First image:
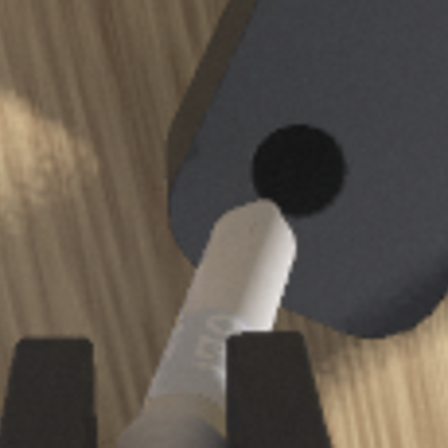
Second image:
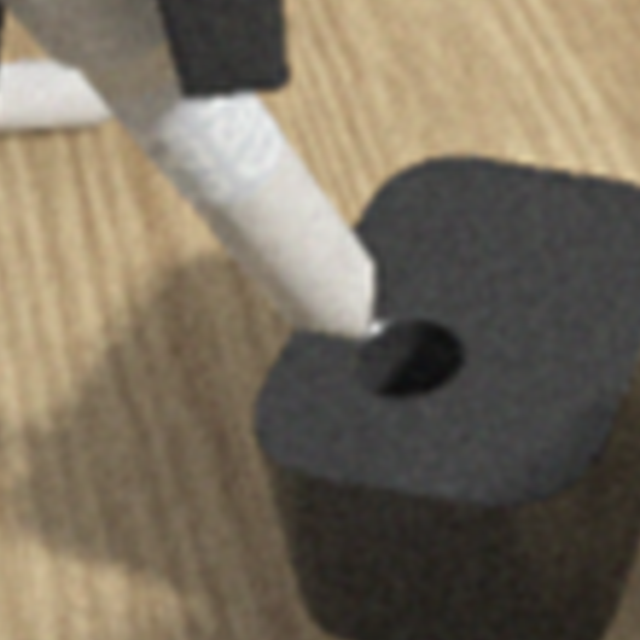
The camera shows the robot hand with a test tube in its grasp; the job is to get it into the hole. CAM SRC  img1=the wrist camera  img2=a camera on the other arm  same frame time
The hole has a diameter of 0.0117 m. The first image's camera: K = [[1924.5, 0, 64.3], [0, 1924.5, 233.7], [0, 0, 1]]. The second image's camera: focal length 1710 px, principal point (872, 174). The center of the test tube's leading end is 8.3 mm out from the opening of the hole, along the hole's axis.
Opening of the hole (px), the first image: (297, 171)
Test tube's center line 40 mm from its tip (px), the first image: (202, 386)
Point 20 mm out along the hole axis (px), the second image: (384, 222)
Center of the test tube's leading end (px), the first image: (265, 208)

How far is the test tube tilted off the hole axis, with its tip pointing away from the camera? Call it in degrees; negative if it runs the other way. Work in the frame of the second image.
12.2

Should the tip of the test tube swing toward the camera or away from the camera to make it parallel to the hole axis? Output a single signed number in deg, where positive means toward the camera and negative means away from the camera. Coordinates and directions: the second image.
12.2

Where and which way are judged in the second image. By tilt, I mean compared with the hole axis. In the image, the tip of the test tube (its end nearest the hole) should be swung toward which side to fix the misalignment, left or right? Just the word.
left

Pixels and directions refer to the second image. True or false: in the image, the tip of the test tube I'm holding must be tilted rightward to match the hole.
False
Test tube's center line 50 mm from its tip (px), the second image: (134, 37)
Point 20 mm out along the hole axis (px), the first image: (311, 212)
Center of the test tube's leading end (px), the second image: (356, 326)
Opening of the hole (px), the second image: (408, 356)

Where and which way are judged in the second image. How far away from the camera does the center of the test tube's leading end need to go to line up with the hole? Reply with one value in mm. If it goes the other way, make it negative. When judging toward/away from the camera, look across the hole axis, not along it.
2.2
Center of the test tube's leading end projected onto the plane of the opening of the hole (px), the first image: (261, 191)
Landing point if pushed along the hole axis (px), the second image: (366, 380)

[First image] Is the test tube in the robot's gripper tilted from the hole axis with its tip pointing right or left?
Right
